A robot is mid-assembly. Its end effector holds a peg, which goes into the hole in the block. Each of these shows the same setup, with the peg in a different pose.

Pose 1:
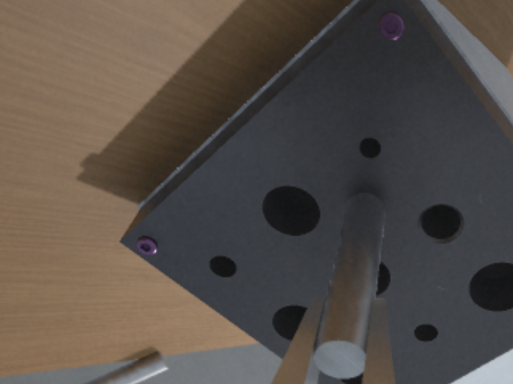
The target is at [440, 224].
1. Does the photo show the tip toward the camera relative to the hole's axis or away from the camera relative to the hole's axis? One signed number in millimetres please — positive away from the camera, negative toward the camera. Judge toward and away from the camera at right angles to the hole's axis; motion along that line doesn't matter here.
-5

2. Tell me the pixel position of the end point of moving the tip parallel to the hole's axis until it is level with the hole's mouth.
[366, 205]

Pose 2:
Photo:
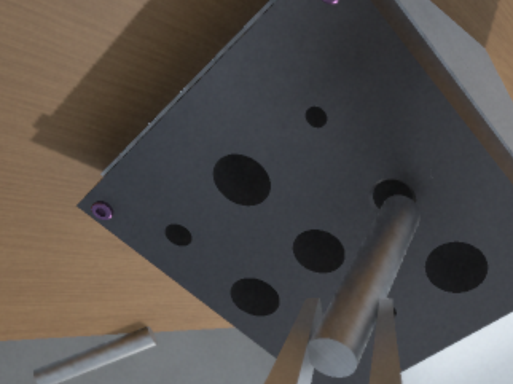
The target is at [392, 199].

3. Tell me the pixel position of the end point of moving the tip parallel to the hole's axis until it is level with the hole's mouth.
[403, 200]

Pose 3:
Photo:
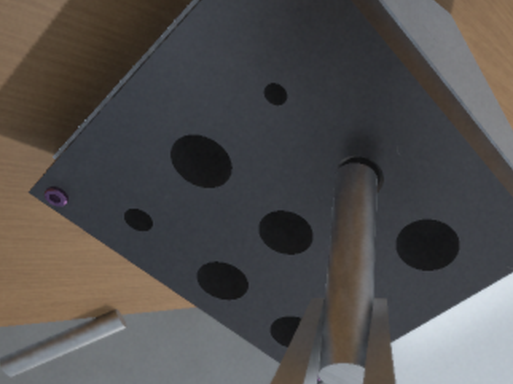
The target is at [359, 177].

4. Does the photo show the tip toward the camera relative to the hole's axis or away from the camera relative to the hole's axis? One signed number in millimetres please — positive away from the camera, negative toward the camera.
-4

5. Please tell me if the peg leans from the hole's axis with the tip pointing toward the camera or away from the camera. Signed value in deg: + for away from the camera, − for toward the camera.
-11.7

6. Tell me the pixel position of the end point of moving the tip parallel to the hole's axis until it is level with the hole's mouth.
[358, 164]
